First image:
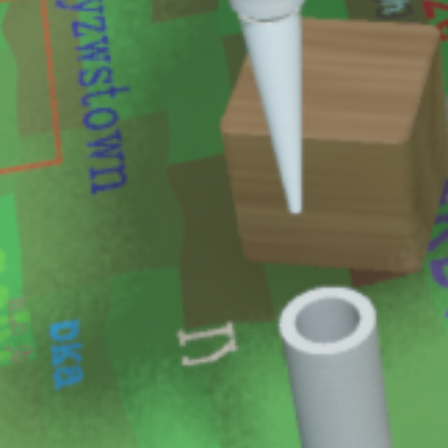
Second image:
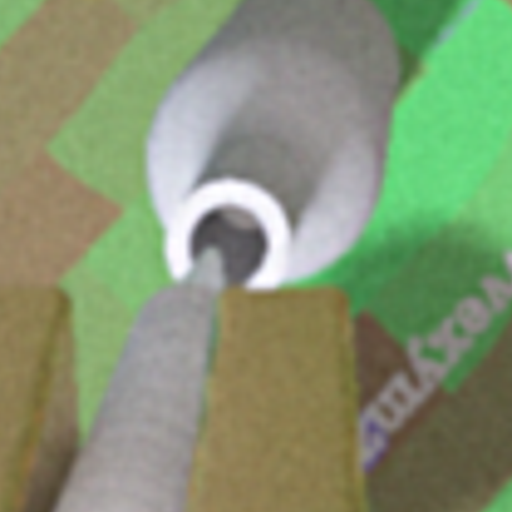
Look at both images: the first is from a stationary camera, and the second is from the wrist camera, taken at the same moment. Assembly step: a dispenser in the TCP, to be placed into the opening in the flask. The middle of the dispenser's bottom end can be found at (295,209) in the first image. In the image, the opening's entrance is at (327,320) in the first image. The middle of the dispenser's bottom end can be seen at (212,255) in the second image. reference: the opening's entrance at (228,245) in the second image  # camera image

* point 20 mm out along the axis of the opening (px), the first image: (304,171)
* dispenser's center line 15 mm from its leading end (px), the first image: (279,85)
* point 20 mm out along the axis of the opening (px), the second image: (202,303)
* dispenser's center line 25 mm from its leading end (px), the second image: (185,339)
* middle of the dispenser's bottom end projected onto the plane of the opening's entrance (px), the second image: (229,218)
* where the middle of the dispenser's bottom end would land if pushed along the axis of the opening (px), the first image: (312,312)
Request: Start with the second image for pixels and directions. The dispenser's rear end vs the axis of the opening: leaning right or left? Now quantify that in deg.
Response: right, 2 deg
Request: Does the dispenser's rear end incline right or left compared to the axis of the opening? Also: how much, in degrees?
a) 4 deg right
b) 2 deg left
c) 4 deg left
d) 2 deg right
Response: d
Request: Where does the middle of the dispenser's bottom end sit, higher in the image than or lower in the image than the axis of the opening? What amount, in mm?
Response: higher, 2 mm
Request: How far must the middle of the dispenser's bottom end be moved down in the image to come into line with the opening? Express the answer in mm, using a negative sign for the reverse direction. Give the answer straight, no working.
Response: +2
